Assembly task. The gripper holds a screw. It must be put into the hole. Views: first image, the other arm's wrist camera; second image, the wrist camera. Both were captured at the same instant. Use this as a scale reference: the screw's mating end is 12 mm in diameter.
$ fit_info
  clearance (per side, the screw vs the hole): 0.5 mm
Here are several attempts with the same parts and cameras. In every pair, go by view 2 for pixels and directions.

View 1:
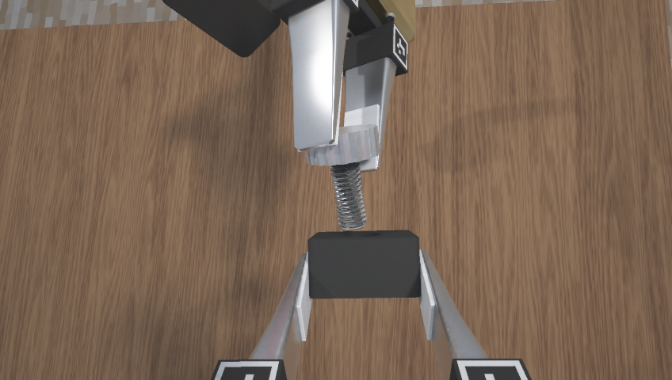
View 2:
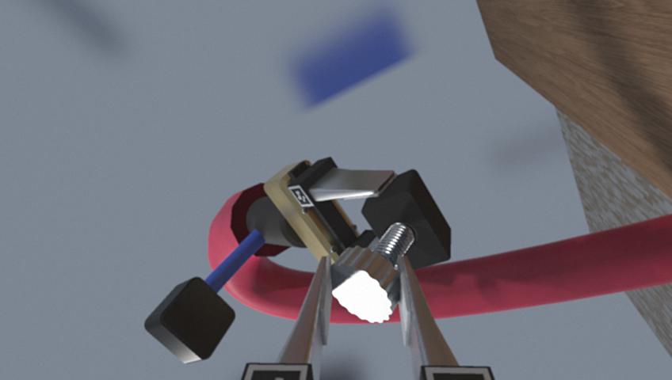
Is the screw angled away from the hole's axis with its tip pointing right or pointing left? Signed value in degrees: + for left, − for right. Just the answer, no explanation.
-17

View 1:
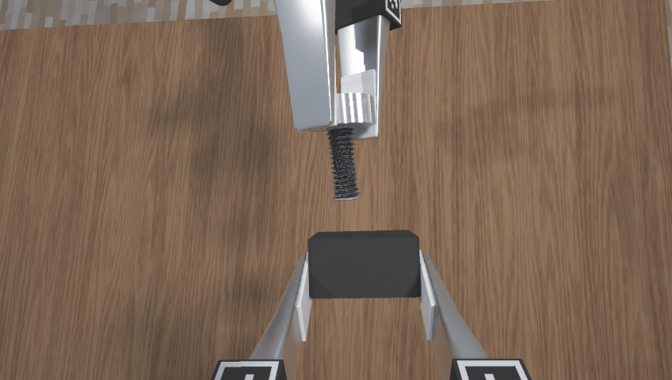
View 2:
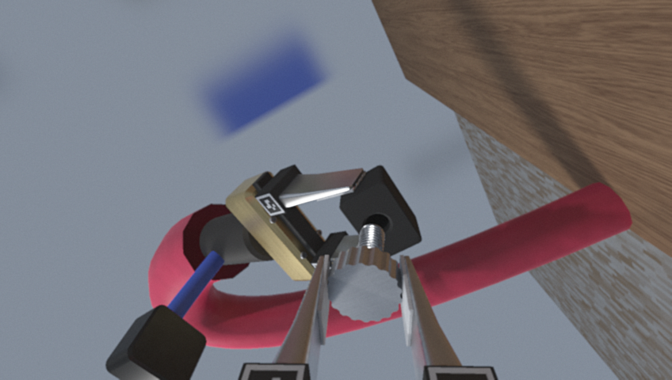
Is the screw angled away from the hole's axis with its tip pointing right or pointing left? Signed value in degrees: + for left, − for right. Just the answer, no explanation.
-7

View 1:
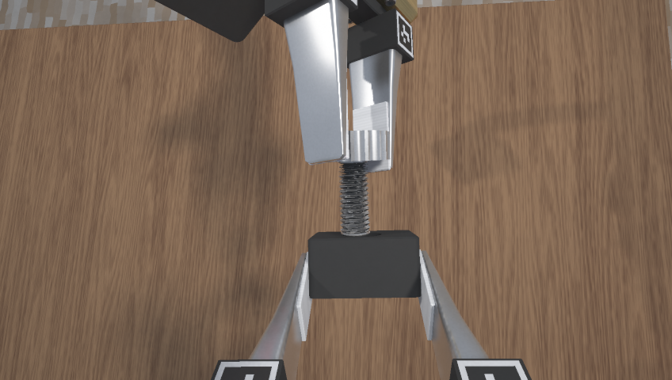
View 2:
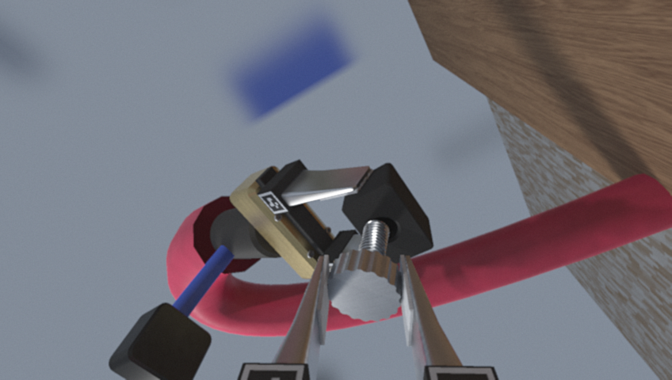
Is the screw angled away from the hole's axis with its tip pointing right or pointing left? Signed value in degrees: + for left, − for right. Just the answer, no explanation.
-6

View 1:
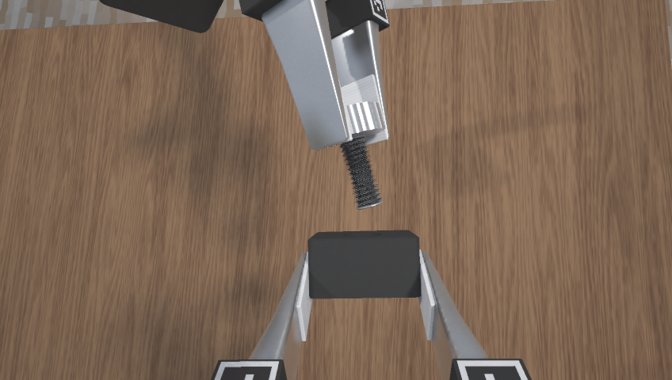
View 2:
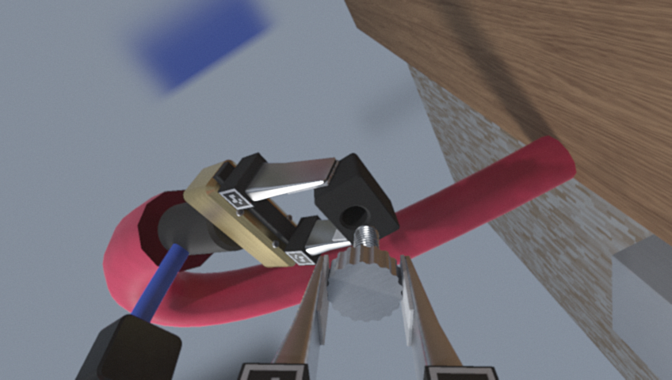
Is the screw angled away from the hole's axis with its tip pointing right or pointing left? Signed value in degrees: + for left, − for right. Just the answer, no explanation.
-9

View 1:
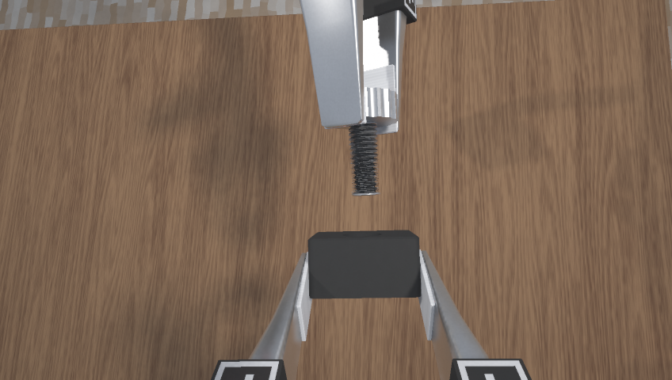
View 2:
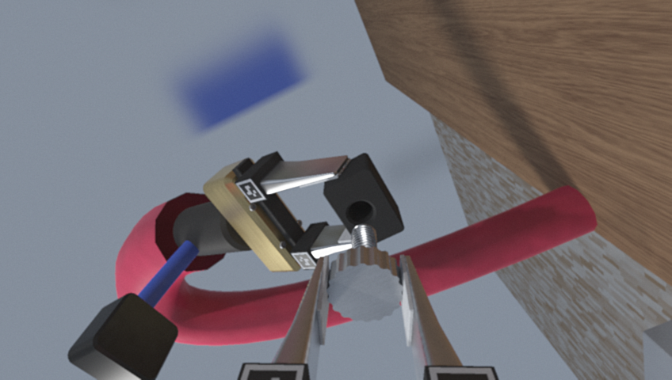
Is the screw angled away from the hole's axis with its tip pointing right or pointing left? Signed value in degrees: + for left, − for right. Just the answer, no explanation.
-3
